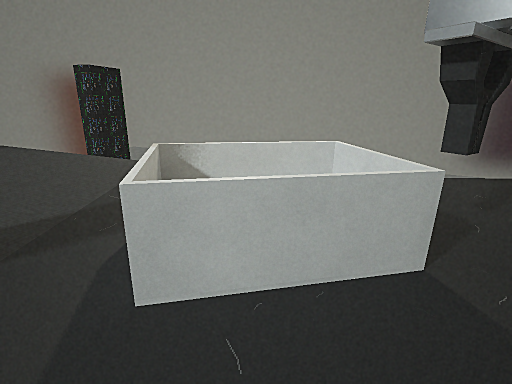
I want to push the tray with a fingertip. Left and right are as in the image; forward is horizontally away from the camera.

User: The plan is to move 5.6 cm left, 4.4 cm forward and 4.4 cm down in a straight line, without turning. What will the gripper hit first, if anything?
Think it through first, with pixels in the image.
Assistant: Path of the gripper's tip: (459, 152) to (343, 195)
Height above the table: 6.2 cm to 1.8 cm
After 4.9 cm, a finger hits the tray at (370, 150).
Answer: The tray
